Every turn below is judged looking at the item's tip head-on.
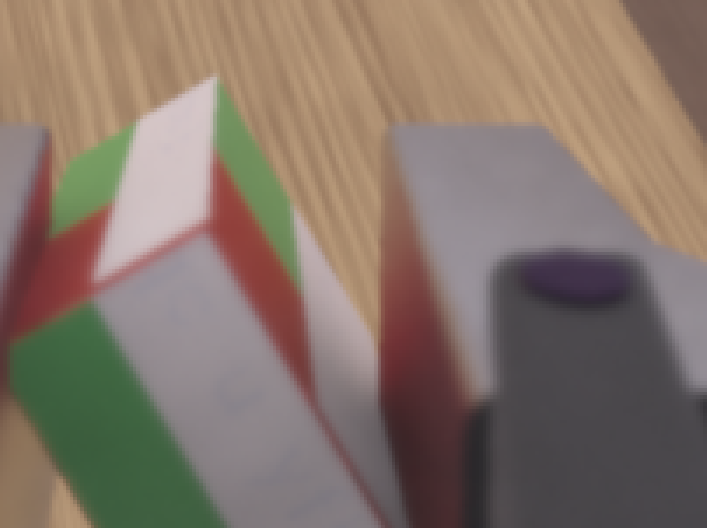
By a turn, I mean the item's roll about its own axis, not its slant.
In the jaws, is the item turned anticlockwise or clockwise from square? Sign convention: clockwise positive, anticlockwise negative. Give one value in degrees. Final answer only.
+31
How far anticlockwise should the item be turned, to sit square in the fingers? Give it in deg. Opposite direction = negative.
+31
